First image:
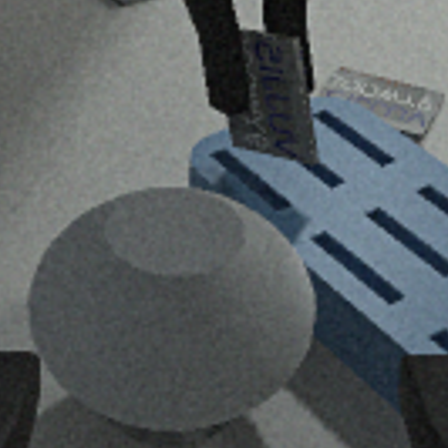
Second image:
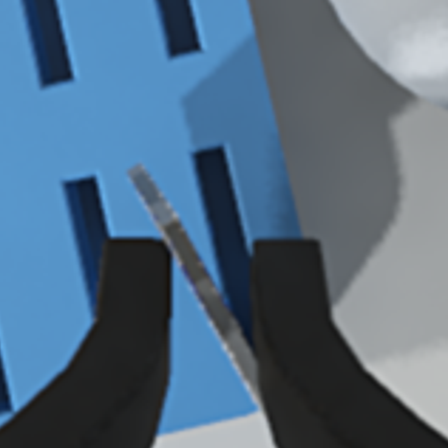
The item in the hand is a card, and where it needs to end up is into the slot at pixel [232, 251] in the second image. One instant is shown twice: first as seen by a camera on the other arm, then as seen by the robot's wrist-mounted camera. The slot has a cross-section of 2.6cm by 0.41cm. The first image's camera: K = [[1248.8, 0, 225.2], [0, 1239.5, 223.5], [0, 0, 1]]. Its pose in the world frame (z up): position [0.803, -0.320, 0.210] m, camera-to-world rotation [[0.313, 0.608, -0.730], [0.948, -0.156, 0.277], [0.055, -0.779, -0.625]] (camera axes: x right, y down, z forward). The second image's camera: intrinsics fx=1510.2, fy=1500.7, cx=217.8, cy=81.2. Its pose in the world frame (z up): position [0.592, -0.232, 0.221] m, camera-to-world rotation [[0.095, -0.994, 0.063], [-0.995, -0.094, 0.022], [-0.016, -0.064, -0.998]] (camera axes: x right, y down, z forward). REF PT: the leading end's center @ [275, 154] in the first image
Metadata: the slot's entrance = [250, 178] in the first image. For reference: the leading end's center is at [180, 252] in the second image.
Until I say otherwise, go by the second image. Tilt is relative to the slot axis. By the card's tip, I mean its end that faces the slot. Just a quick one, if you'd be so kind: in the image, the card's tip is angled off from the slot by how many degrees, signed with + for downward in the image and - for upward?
-10°

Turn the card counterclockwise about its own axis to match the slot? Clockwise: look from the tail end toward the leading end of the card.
no

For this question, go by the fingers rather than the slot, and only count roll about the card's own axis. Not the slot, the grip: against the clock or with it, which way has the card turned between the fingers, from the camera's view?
against

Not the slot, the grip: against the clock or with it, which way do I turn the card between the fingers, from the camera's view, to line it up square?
with

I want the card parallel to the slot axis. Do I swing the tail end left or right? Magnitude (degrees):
10° left
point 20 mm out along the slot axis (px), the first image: [255, 108]
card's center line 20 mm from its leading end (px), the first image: [261, 79]
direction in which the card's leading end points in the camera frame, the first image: [0.18, 0.82, 0.54]
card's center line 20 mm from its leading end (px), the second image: [206, 294]
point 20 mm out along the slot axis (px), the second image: [230, 259]
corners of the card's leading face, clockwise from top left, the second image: [125, 170], [140, 161], [234, 332], [219, 340]
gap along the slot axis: 6 mm
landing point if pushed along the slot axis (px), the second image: [182, 250]
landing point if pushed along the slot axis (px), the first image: [273, 174]

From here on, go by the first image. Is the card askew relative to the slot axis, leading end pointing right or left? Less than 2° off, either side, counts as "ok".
right

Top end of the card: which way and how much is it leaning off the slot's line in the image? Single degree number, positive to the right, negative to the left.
-14°
